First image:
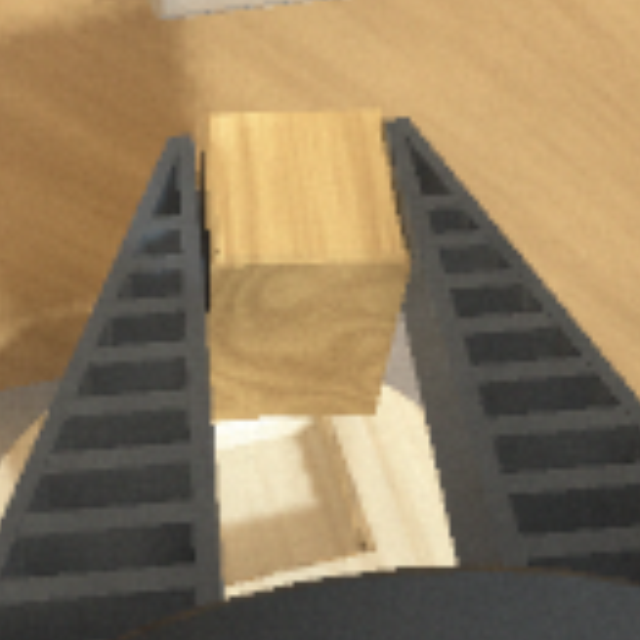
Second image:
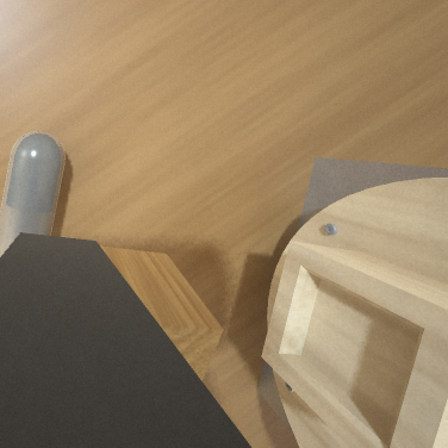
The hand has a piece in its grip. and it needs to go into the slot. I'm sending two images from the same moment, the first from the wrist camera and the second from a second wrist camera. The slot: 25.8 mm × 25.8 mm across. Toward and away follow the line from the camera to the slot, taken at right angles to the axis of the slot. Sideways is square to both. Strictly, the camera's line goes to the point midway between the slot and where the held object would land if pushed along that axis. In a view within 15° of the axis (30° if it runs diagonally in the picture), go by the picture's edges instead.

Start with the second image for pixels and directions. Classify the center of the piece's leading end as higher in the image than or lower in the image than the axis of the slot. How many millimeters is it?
Lower, 0.9 mm
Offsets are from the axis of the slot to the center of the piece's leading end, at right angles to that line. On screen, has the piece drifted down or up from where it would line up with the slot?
Down
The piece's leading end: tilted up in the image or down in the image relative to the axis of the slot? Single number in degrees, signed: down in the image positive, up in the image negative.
-2
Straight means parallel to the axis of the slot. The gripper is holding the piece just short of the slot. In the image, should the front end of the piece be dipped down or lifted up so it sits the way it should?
down
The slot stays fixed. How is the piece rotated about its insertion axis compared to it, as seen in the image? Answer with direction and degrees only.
clockwise 10 degrees
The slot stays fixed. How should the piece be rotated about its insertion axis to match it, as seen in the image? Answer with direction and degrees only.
counterclockwise 10 degrees
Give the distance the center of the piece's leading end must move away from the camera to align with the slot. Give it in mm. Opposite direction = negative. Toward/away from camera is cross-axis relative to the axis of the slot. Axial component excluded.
0.3
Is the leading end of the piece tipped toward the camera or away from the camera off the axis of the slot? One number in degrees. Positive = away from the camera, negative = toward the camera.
4
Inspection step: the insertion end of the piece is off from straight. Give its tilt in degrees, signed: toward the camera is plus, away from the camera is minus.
-4°
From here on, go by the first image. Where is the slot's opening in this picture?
(271, 489)
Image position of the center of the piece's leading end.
(281, 344)
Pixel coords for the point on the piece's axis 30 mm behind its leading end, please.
(296, 220)
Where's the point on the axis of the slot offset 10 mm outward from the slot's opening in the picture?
(274, 457)
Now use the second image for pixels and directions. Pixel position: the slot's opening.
(336, 343)
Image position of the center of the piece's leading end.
(178, 328)
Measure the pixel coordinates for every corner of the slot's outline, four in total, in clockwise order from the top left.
(303, 270), (415, 330), (381, 444), (282, 353)
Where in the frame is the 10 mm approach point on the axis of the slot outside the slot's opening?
(299, 339)
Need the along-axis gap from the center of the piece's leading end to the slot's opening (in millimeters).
42.0 mm
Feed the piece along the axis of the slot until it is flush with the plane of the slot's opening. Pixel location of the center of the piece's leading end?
(338, 348)
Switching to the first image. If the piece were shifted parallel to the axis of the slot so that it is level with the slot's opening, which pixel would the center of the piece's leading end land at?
(269, 494)
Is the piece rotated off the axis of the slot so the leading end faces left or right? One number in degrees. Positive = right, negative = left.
-1
